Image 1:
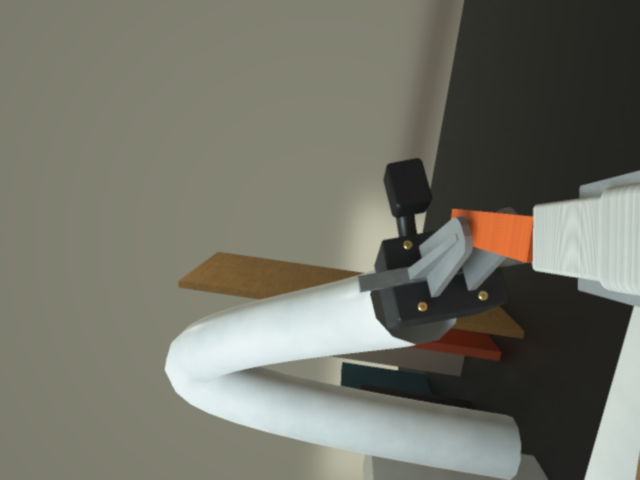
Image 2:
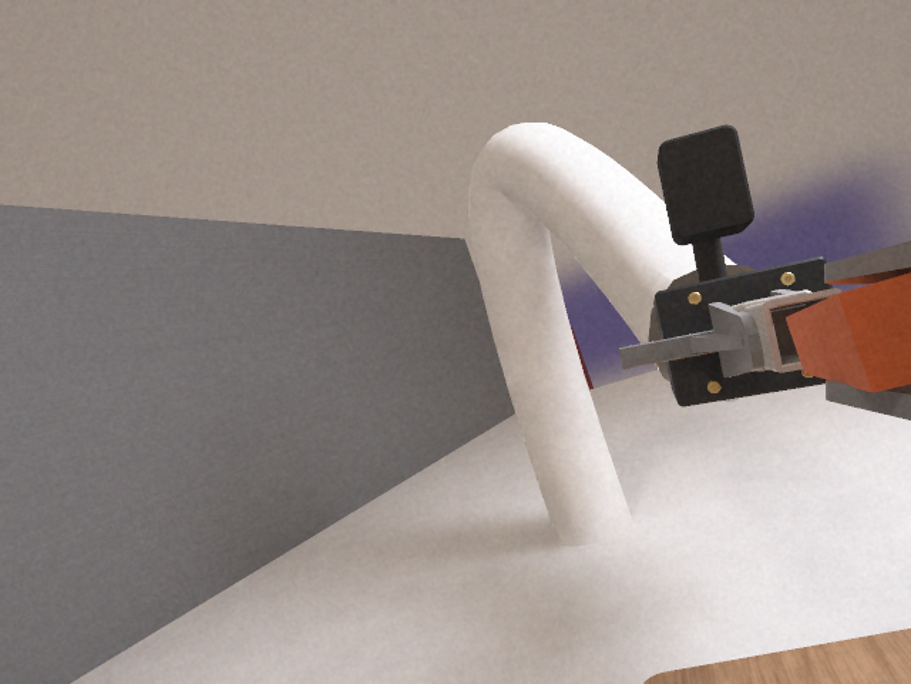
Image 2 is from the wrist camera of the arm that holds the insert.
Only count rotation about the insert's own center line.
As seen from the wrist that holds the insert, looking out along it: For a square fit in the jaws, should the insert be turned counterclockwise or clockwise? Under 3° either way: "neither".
clockwise
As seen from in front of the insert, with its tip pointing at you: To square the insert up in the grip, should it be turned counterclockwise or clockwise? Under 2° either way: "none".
counterclockwise
